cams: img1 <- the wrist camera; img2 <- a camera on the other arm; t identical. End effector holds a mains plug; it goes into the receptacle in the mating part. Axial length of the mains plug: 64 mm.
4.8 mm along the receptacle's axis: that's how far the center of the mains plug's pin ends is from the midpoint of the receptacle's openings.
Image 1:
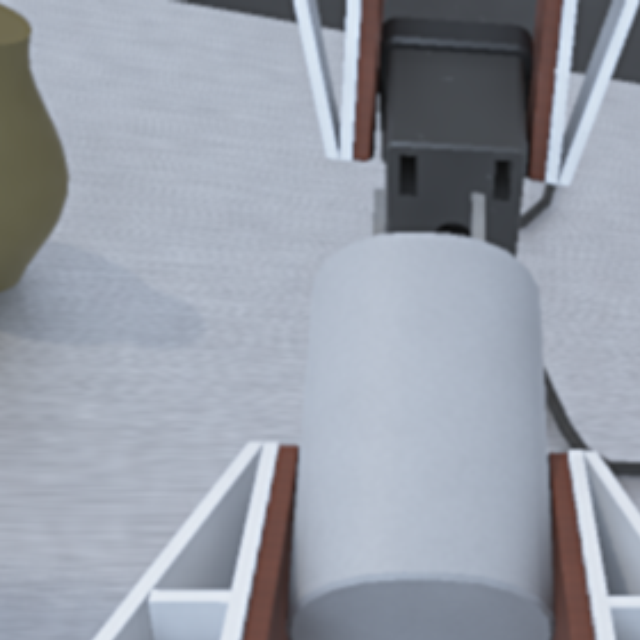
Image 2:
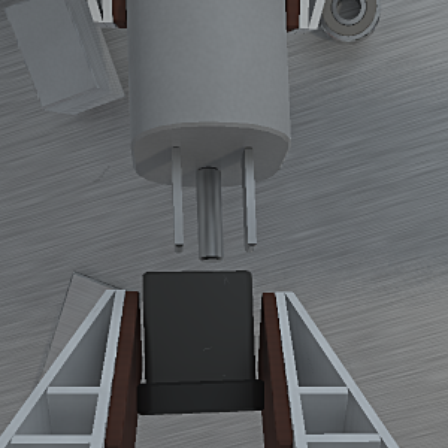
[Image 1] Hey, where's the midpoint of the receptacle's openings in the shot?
(454, 206)
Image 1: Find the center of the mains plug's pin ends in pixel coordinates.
(428, 234)
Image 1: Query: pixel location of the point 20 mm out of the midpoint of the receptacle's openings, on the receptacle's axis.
(453, 317)
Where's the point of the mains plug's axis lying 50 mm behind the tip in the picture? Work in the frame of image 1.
(423, 550)
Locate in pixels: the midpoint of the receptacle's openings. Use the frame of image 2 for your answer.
(195, 280)
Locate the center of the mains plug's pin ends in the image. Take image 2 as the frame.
(213, 255)
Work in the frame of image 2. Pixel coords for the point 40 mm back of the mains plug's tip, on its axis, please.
(205, 43)
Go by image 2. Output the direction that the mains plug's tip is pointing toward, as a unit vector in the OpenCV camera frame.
[0.04, 1.00, -0.06]
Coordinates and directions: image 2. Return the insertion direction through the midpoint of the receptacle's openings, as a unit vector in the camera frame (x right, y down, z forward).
[0.04, 1.00, -0.06]
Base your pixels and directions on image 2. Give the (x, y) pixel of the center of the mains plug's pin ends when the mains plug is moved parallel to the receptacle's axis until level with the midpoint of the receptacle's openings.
(214, 281)
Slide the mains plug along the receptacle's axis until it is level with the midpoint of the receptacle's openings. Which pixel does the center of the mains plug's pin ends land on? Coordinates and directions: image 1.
(429, 209)
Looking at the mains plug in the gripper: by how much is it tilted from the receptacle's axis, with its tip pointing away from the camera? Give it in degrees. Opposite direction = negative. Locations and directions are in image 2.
0
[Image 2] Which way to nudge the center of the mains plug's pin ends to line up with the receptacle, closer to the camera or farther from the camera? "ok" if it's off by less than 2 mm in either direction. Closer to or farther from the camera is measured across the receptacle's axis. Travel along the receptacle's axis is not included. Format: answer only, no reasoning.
ok
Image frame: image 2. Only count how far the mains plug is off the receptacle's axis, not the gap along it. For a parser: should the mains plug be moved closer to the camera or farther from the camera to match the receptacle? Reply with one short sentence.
It should be moved closer to the camera.
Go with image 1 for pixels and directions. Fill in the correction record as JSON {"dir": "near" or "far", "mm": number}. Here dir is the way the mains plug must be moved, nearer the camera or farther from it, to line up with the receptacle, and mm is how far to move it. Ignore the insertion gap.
{"dir": "near", "mm": 0.7}
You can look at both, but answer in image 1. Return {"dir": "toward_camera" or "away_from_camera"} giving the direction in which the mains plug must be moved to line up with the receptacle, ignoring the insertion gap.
{"dir": "toward_camera"}
